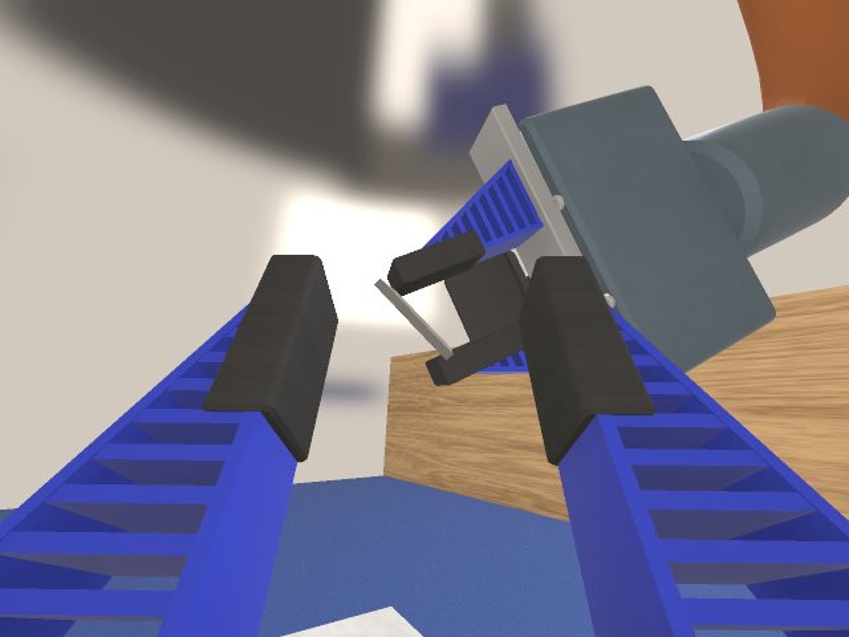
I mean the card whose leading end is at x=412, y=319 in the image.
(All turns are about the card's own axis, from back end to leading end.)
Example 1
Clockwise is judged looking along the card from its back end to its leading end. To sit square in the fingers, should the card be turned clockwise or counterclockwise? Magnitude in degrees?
20 deg counterclockwise
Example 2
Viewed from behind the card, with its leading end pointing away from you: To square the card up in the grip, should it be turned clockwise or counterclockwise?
counterclockwise
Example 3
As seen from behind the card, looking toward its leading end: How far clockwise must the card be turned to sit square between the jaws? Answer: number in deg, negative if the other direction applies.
-20
